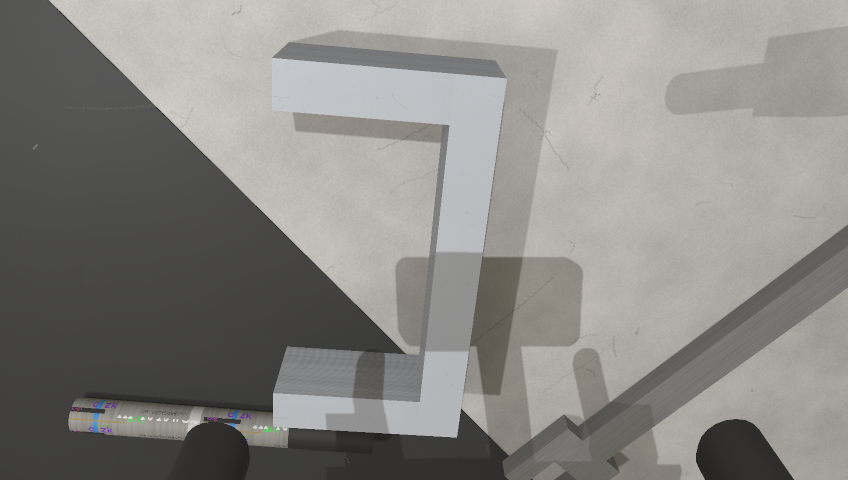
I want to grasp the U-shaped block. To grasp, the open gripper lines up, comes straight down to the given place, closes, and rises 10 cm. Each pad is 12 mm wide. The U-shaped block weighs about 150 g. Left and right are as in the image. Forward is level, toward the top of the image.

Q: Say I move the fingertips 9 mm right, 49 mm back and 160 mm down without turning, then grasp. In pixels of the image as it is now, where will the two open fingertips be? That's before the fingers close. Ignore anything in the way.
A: (371, 266) and (546, 266)

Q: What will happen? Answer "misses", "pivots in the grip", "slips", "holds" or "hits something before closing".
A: holds

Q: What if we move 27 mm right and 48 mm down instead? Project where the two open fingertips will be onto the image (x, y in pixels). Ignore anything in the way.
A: (416, 294) and (731, 294)

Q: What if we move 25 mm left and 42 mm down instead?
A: (177, 312) and (507, 311)

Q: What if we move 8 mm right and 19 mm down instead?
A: (316, 374) and (697, 372)
